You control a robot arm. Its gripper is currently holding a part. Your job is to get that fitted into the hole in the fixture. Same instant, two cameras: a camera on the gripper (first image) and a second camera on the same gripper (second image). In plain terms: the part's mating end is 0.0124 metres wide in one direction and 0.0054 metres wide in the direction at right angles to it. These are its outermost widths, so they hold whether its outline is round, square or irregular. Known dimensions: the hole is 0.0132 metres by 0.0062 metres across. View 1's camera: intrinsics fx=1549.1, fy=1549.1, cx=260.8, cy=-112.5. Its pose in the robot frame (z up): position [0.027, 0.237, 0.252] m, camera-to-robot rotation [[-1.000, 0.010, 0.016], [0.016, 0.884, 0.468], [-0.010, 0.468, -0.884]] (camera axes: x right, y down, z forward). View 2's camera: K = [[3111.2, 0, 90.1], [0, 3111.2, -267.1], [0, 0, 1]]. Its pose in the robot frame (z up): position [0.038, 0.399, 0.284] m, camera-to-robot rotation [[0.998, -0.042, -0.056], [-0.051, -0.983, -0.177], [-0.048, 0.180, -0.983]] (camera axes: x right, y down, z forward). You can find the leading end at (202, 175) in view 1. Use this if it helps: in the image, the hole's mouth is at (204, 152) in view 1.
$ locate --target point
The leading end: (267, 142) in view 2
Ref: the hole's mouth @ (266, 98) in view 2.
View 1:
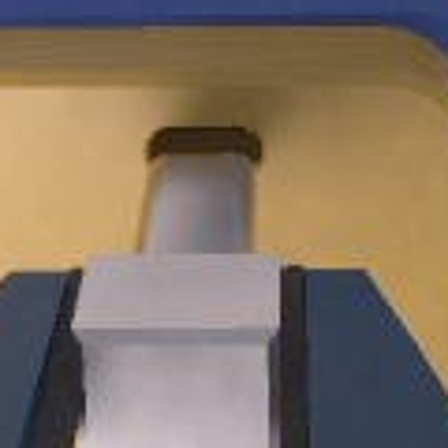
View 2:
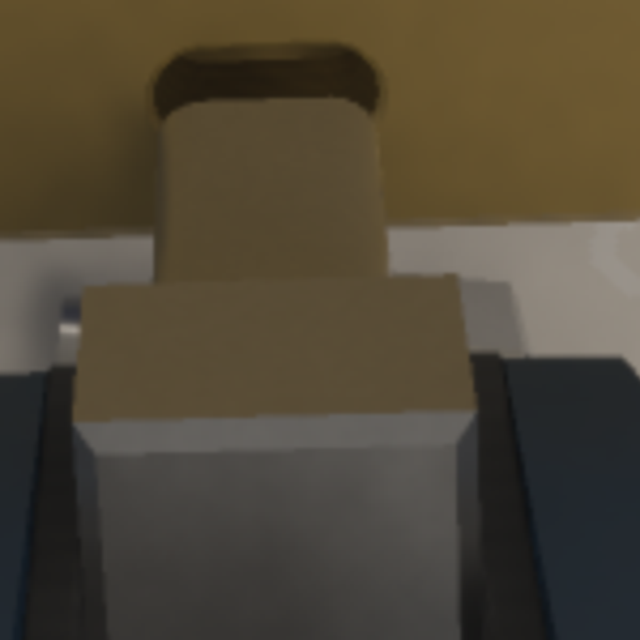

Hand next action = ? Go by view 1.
It's lined up and straight, so guide it straight in.
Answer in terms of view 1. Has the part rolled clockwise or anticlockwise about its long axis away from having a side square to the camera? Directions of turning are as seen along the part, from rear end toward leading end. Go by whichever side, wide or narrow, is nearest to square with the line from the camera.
anticlockwise
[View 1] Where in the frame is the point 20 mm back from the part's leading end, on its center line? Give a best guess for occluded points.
(192, 274)
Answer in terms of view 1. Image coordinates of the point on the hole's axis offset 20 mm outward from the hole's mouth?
(195, 245)
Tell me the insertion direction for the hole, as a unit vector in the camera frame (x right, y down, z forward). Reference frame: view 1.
[0.01, -0.31, 0.95]
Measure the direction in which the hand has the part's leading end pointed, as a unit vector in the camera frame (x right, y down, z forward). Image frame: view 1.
[0.01, -0.31, 0.95]
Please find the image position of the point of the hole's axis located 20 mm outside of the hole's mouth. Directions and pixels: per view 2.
(271, 272)
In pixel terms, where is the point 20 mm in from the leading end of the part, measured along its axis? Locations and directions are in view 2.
(273, 327)
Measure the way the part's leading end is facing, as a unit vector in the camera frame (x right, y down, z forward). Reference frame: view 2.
[0.04, -0.34, 0.94]
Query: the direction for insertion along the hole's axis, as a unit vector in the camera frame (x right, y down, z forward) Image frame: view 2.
[0.04, -0.34, 0.94]
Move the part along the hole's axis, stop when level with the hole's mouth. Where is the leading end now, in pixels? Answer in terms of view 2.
(266, 98)
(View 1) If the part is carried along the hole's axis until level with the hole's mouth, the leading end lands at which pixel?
(204, 152)
